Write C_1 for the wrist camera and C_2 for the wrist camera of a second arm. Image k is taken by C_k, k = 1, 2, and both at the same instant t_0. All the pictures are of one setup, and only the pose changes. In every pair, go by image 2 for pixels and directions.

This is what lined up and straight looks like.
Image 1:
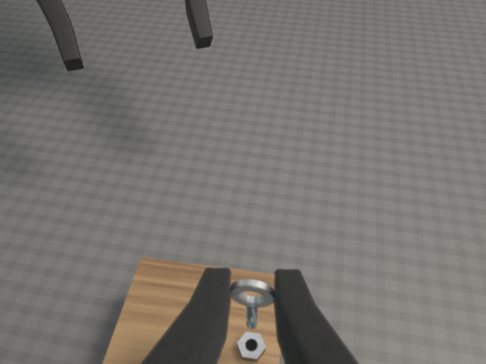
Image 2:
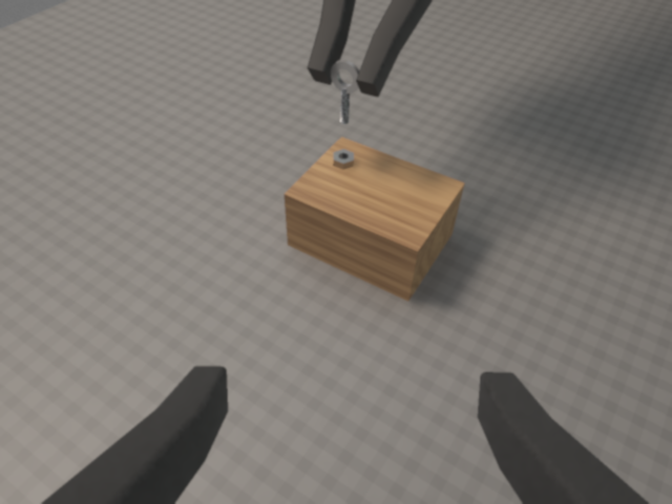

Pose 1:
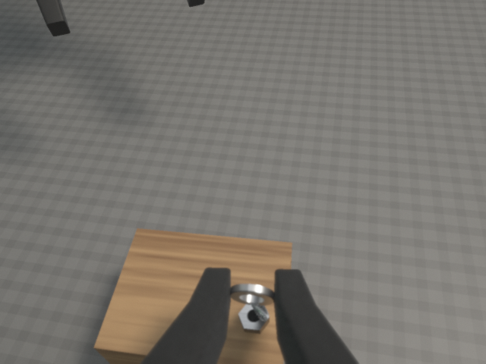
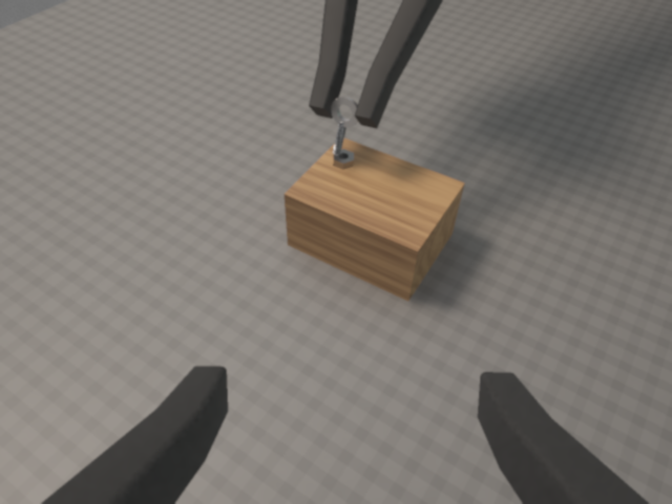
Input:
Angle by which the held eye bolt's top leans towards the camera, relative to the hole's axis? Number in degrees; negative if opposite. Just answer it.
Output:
-3
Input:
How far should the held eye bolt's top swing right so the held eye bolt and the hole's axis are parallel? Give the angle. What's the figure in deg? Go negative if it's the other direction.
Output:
-9
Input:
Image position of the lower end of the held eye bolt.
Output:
(336, 153)
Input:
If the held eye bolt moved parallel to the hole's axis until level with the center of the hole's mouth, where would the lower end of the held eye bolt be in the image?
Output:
(336, 153)

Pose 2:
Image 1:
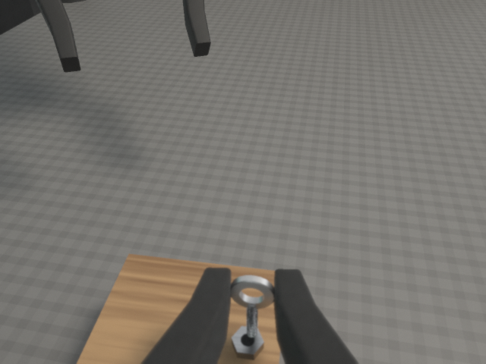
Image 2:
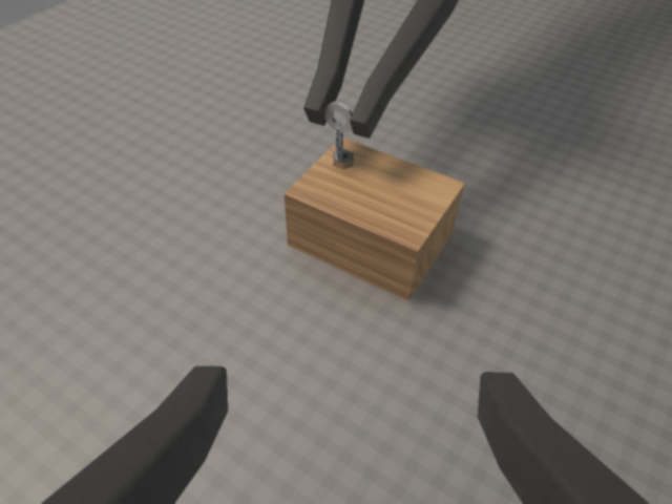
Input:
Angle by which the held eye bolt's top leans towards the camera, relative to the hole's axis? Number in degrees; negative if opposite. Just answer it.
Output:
0
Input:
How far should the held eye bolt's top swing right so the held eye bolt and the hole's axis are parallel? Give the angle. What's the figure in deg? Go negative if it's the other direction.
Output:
0
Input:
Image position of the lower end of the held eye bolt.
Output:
(338, 158)
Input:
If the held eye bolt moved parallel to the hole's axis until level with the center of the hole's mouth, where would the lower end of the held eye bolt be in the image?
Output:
(338, 158)

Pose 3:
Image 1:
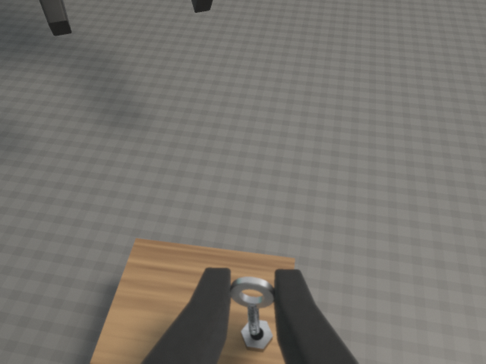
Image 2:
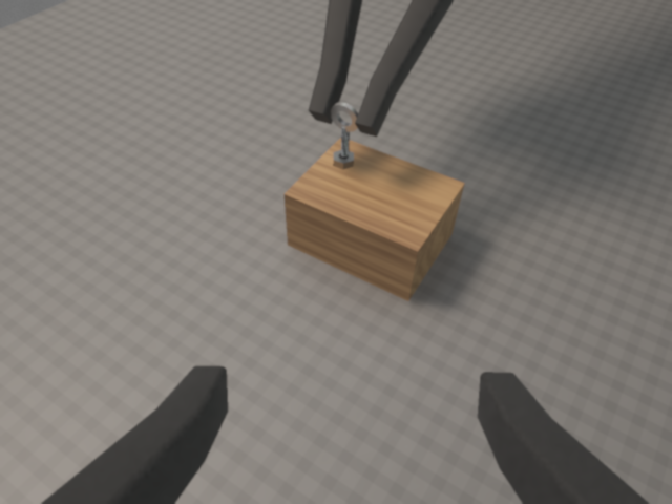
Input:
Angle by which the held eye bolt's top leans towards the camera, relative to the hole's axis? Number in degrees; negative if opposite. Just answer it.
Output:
8
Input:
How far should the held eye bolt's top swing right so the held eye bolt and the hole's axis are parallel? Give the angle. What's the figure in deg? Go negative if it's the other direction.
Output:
1
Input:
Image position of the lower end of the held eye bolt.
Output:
(345, 153)
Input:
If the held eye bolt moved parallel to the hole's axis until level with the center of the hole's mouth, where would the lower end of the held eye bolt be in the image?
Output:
(344, 157)

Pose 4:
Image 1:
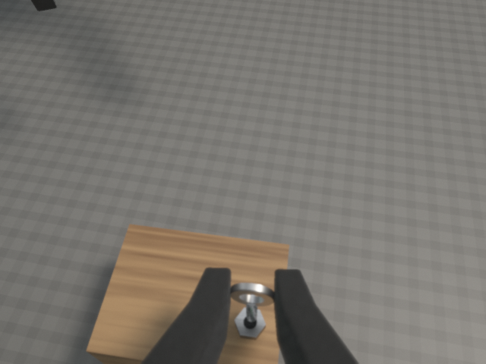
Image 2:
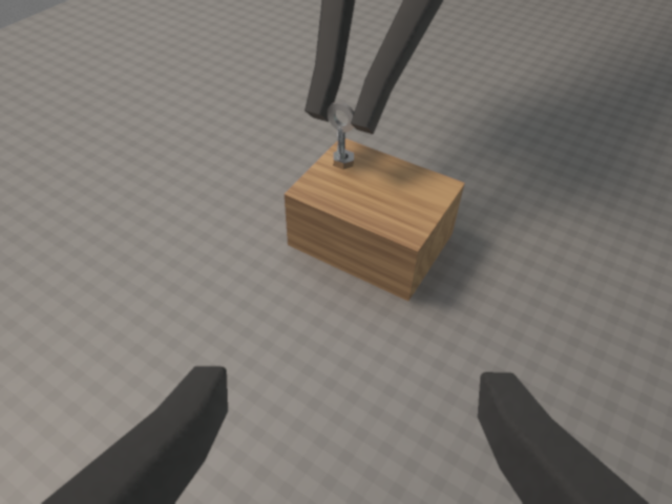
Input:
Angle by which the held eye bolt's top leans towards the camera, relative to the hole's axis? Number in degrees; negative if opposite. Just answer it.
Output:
0
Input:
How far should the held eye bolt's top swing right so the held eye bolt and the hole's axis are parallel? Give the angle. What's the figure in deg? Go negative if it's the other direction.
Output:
0
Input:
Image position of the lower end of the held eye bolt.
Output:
(341, 157)
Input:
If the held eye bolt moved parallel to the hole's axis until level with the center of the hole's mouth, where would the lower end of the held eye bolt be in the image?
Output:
(341, 158)

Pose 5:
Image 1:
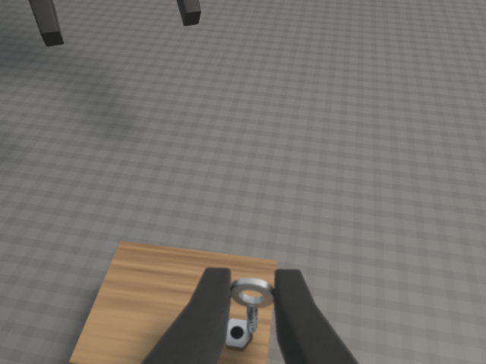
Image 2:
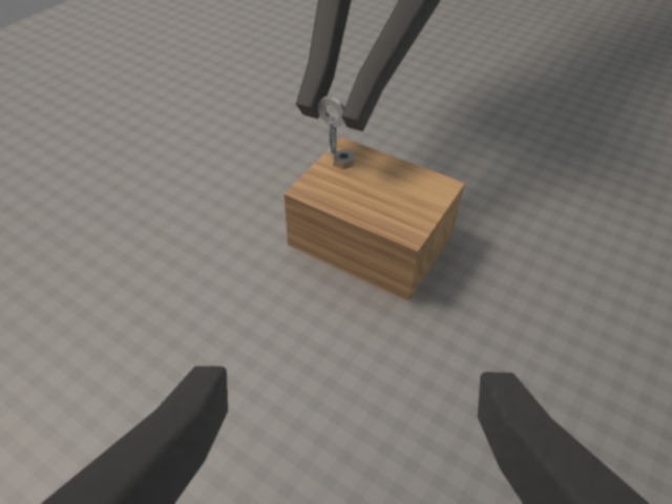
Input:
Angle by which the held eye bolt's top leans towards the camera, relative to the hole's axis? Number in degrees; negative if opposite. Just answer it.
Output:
2
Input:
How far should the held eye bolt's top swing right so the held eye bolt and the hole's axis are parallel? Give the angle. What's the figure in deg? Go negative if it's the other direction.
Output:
1
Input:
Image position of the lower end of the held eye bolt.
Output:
(332, 151)
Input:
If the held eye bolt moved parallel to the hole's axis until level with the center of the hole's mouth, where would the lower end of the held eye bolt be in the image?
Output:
(332, 154)
